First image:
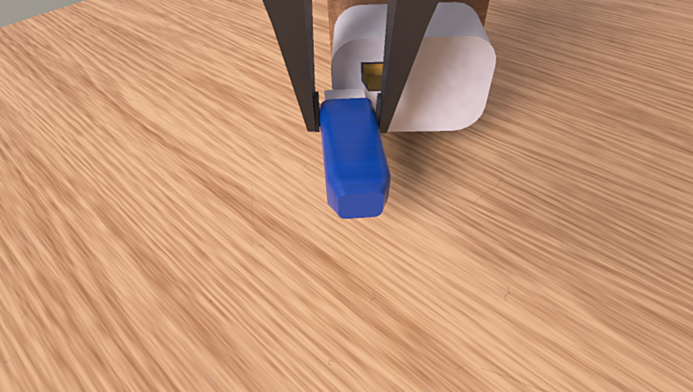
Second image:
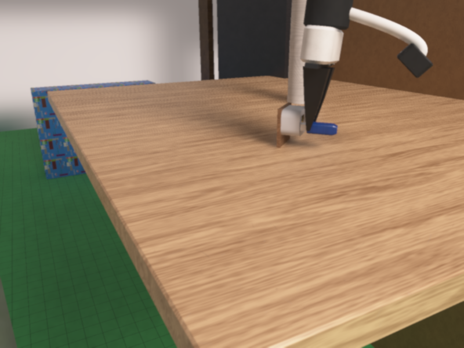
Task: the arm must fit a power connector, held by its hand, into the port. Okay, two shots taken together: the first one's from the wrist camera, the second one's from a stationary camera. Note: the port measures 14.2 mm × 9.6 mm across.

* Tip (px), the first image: (343, 100)
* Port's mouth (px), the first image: (384, 76)
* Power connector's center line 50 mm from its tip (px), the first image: (360, 205)
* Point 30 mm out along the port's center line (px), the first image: (388, 130)
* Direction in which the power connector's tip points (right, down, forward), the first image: [-0.10, -0.74, 0.66]
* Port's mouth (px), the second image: (302, 118)
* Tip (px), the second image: (300, 126)
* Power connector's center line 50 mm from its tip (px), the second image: (337, 129)
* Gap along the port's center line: 1.0 mm
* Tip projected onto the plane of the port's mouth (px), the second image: (300, 126)
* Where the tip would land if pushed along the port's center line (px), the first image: (343, 98)
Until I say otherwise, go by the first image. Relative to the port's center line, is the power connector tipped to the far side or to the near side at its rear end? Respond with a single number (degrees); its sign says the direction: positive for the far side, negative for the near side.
+2.1
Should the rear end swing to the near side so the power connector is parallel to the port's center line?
Yes
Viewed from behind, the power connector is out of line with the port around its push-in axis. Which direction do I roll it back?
Counterclockwise
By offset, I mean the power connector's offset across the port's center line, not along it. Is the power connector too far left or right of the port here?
left
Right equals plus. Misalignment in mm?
-14.3 mm
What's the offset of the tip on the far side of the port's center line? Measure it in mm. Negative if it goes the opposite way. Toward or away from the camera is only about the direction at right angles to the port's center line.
+8.2
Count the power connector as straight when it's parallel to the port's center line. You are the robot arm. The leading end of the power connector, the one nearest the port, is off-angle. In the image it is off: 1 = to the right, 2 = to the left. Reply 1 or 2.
2
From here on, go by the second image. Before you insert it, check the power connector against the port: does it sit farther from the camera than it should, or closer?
Closer
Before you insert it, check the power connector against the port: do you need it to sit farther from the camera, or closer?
Farther
